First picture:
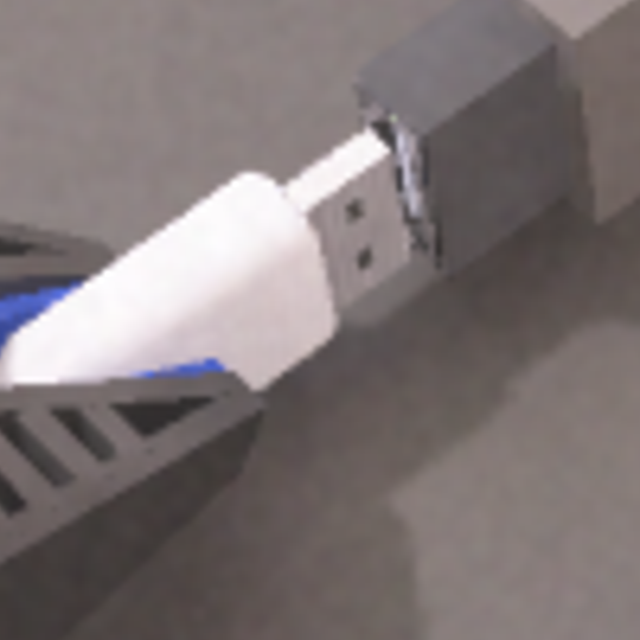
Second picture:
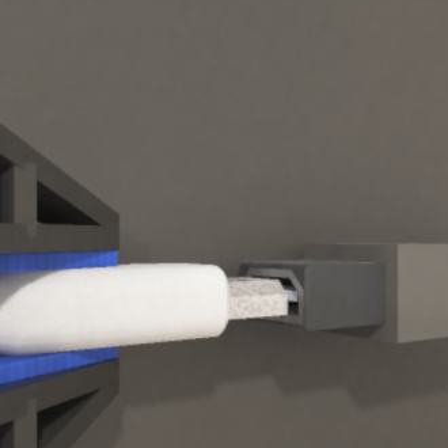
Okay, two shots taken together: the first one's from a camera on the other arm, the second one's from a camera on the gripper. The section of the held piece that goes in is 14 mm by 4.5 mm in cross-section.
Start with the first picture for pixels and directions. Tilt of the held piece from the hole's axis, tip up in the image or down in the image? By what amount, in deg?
0°
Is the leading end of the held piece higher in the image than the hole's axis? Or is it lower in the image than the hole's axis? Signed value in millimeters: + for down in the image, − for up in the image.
0.0
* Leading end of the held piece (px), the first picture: (384, 188)
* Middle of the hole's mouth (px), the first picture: (399, 178)
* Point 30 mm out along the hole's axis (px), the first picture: (93, 394)
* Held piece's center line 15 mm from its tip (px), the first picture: (233, 295)
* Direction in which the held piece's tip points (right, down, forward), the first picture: [0.76, -0.53, 0.37]
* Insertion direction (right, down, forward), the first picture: [0.76, -0.53, 0.37]
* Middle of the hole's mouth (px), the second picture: (270, 294)
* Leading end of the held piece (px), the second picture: (261, 294)
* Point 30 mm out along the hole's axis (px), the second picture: (36, 308)
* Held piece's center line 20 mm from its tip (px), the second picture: (113, 303)
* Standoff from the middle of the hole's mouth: 1.5 mm
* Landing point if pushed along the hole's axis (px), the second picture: (270, 294)
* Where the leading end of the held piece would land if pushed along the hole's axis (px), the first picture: (398, 178)
